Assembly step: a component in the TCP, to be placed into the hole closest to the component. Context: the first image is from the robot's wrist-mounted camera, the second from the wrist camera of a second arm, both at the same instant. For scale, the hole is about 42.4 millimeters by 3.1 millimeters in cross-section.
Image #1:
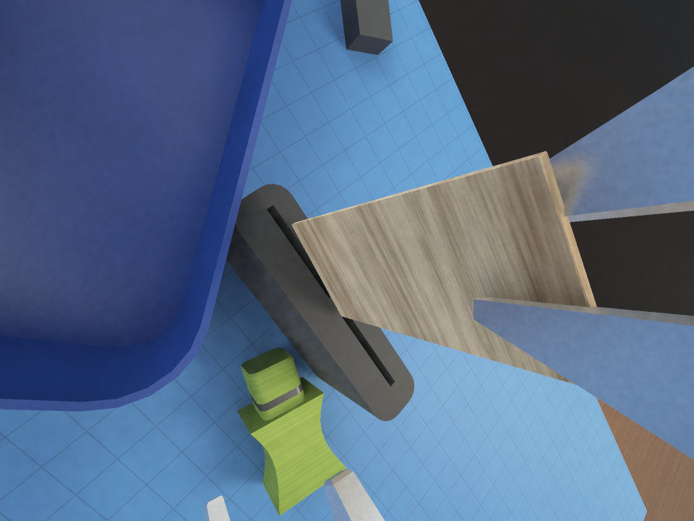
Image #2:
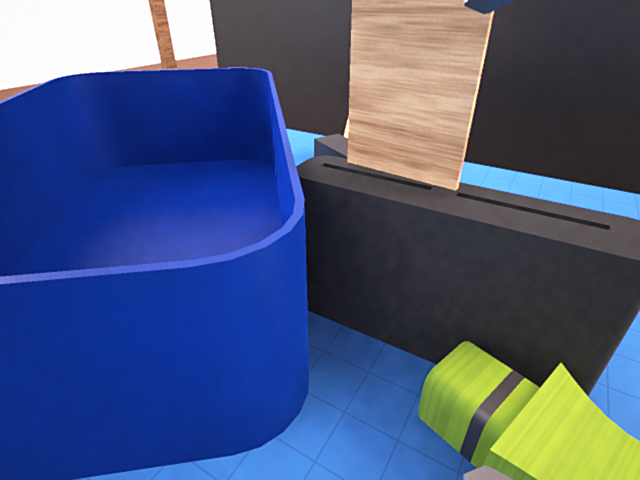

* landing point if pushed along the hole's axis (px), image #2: [398, 179]
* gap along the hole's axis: 1.9 mm
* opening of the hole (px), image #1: [302, 253]
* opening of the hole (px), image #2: [373, 175]
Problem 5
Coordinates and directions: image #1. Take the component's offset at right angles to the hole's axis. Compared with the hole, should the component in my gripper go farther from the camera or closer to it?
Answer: It should go closer to the camera.
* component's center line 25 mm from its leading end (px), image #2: [406, 100]
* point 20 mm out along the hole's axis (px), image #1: [325, 252]
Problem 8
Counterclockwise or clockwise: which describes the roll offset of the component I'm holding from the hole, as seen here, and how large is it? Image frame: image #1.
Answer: Clockwise, 6°.
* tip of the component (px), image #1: [319, 270]
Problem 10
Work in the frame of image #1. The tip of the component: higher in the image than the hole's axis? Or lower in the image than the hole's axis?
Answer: lower
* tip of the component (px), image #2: [398, 174]
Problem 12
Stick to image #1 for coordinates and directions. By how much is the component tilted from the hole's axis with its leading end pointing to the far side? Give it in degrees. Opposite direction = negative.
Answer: 1
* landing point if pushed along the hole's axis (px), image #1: [317, 270]
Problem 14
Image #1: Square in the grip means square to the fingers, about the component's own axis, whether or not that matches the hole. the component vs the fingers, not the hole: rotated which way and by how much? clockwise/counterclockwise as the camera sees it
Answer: counterclockwise, 31°
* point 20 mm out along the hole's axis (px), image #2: [377, 119]
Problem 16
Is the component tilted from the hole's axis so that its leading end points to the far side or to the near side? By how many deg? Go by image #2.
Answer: 0°
